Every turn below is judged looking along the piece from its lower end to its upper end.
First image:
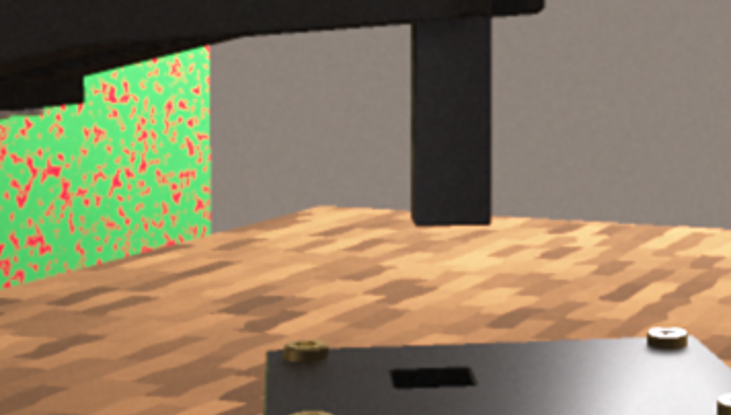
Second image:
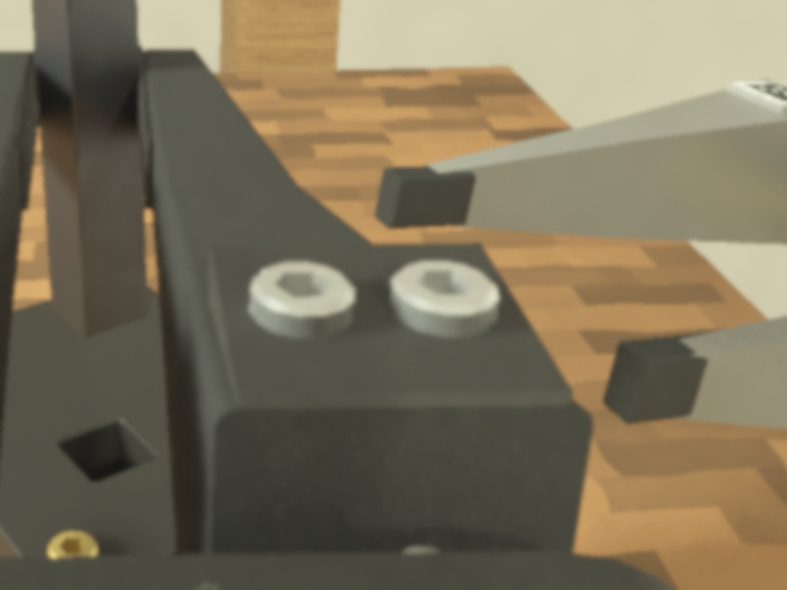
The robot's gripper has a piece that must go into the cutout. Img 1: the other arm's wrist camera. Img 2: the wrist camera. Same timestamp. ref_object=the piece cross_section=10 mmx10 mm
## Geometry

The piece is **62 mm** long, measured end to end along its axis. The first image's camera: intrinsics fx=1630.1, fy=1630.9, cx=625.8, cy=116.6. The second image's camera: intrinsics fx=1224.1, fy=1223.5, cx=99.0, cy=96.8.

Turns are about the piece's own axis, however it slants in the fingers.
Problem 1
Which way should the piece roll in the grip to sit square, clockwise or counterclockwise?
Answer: counterclockwise

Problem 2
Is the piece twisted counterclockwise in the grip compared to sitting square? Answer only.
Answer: no

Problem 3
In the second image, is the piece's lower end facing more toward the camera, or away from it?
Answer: away
